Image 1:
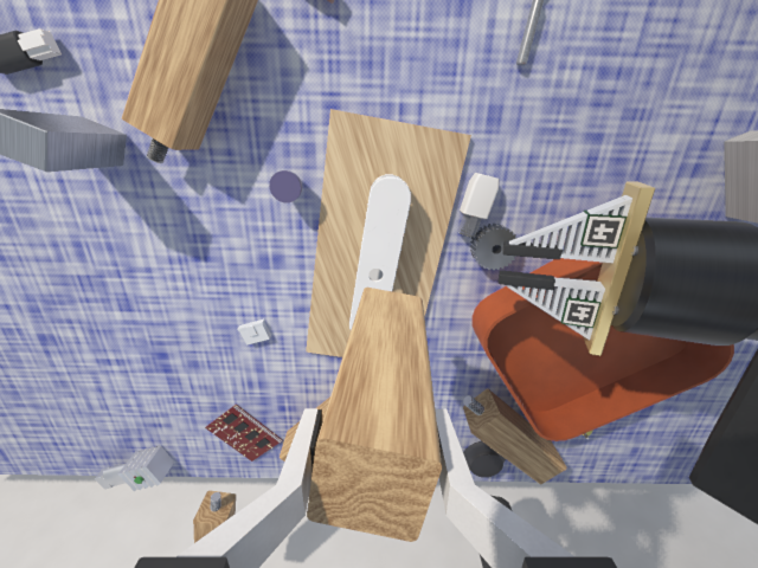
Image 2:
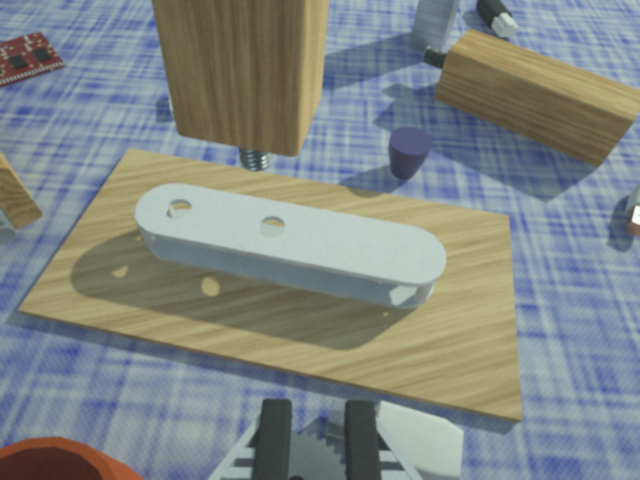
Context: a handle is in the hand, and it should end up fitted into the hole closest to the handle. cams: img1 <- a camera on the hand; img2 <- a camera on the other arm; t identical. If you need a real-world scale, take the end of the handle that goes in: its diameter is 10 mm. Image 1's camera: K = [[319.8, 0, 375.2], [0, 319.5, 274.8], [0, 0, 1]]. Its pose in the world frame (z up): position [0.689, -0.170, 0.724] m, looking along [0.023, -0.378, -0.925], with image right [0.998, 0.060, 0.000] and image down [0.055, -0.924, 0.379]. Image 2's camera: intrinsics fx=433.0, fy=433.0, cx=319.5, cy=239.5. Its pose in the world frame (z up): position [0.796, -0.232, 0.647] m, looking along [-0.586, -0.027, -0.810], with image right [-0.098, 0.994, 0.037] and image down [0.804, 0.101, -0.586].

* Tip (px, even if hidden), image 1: (389, 304)
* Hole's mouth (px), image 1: (375, 275)
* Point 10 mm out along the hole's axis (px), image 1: (376, 280)
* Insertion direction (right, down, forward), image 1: [0.00, -0.38, 0.93]
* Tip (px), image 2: (256, 162)
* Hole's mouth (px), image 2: (271, 226)
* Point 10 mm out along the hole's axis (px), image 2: (270, 210)
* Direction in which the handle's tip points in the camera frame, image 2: [-0.08, 0.65, 0.76]
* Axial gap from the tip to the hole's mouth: 42.2 mm
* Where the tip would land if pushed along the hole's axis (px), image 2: (265, 242)
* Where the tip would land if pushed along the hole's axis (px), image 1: (387, 277)

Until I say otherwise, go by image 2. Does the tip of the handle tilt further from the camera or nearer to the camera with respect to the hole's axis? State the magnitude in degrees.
4.4° nearer

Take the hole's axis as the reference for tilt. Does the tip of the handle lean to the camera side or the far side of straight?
It leans to the camera side, by 4.4°.

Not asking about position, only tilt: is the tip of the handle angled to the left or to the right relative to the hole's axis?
Left

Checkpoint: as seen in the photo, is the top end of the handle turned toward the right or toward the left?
right

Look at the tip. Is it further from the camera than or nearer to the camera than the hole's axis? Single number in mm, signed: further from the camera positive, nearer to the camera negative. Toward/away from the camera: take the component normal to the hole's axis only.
-7.6

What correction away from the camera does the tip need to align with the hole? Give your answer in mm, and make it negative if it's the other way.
+7.6
